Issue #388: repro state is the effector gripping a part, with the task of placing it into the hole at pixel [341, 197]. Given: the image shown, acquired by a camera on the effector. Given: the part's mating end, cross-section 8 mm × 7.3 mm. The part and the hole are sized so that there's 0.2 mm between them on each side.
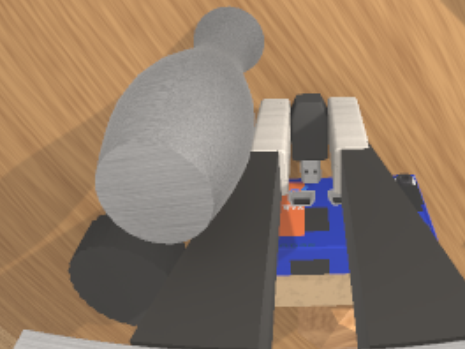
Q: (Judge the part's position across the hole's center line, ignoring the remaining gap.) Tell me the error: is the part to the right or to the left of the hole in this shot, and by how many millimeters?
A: To the left, 11.8 millimeters
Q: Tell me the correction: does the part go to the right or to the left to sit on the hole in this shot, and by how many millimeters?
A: To the right, 11.8 millimeters
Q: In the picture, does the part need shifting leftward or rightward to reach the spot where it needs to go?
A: It needs shifting rightward.
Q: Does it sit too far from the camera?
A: Yes.
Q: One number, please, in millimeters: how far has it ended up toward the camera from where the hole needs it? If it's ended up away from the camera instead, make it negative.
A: -9.8 mm
